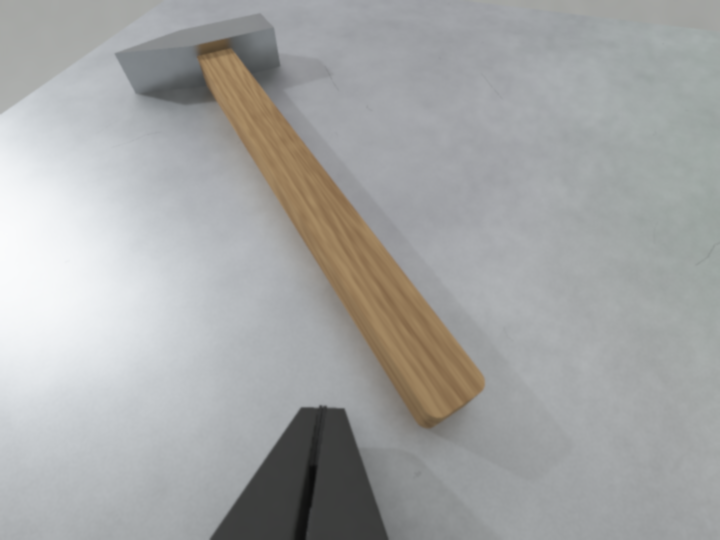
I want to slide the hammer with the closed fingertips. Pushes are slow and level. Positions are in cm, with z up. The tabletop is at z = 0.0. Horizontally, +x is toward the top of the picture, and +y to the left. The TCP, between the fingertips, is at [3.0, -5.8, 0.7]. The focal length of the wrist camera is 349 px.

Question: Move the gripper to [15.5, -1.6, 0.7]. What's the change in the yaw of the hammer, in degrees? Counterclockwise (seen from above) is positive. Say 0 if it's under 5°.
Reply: 0

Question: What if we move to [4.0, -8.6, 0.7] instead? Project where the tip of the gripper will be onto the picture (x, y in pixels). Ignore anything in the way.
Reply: [410, 388]
